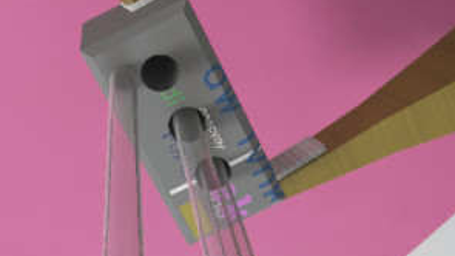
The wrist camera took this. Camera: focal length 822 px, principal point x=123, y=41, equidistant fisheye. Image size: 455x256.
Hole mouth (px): x=160, y=73
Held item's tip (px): x=123, y=79
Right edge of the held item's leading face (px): x=136, y=78
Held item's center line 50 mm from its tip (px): x=123, y=169
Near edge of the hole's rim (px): x=157, y=54
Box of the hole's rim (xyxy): [140, 54, 179, 91]
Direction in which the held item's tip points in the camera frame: [0.00, -0.32, 0.95]
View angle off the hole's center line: 18°
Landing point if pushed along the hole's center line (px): x=123, y=79
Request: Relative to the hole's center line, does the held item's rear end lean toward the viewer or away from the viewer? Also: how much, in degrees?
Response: Away, 3°
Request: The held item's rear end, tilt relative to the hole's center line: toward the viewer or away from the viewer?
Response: Away
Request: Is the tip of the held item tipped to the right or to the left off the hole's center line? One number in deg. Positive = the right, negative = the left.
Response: +2
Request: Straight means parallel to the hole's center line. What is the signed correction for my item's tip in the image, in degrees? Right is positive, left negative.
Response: -2°
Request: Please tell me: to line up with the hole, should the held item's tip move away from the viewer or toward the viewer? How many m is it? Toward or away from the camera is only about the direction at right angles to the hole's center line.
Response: Toward, 0.0002 m
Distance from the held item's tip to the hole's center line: 0.0097 m
